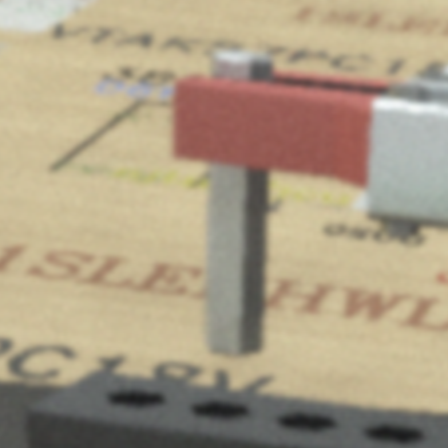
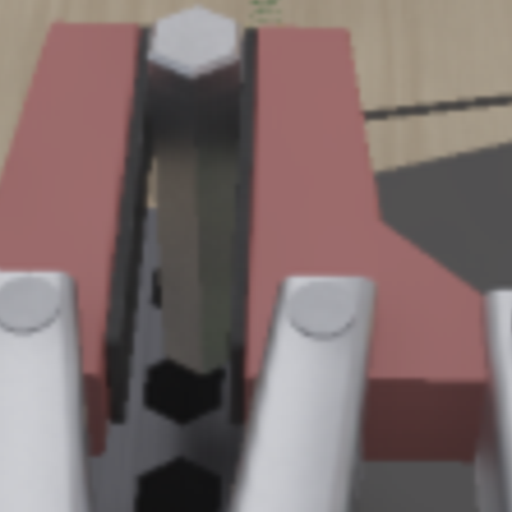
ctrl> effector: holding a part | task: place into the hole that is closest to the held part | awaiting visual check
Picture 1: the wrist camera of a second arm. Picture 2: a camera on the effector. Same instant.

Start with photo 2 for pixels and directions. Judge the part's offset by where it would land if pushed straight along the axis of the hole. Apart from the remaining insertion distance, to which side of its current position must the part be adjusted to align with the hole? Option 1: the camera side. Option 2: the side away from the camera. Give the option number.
2
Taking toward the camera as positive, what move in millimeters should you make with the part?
-0.9 mm
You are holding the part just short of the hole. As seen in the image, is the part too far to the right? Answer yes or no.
Yes
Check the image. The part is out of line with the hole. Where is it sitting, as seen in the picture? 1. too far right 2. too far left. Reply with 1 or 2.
1
